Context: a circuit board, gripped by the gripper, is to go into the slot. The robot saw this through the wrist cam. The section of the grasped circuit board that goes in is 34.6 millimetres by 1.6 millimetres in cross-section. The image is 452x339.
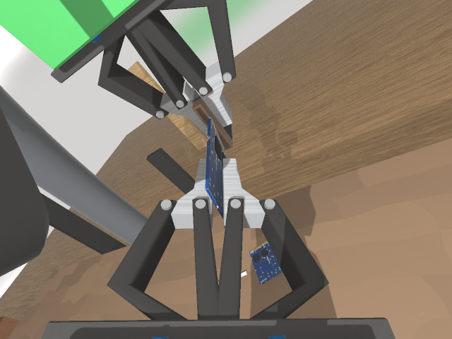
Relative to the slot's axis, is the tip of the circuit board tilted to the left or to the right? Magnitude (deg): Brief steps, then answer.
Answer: Tip at [218, 136]
50 mm back along its center line: [218, 203]
If it were straight, that would be at [218, 203]
The difference has a component of 0.0 px to the right
At about 2.03 px/mm, that's 0.0 / 2.03 = 0.0 mm
Its tail end leans asin(0.0 / 50) = 0° that way
Answer: 0°

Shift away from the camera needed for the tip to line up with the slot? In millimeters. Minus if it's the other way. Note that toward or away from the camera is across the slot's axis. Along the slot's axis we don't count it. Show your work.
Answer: Tip at [218, 136], slot at [214, 129]
Gap along the axis ≈ 0.1 mm
Pushed straight in, it lands at [218, 136]
Its miss has a component of 6.8 px further from the camera
Scale that way ≈ 1.23 px/mm
Offset = 6.8 / 1.23 = 5.5 mm
Answer: -5.5

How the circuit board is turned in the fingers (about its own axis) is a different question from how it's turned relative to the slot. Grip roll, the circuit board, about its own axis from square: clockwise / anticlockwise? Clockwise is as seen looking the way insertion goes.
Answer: Anticlockwise

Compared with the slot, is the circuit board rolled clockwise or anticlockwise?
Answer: Clockwise

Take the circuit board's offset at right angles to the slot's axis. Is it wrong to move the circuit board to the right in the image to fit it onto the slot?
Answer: Yes

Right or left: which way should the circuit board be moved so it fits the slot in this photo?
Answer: left

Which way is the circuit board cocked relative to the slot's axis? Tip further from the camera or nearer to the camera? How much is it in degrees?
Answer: 0°
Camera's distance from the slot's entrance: 14.4 cm
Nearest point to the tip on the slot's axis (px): [214, 130]
